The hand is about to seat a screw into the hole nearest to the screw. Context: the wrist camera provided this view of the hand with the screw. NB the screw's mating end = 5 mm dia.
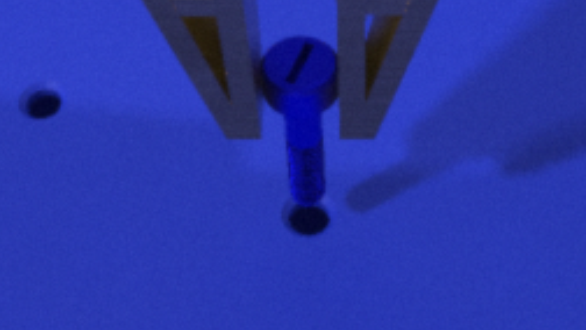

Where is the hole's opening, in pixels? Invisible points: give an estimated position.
[309, 213]
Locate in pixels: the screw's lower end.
[307, 191]
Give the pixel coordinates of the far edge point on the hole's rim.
[308, 196]
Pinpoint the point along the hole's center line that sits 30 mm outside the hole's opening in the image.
[301, 86]
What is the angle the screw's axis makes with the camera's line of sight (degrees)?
33
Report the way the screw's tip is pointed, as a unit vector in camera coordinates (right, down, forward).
[0.01, 0.56, 0.83]
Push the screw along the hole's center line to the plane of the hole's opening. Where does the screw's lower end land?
[310, 227]
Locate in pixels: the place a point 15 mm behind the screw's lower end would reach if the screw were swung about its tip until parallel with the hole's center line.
[303, 127]
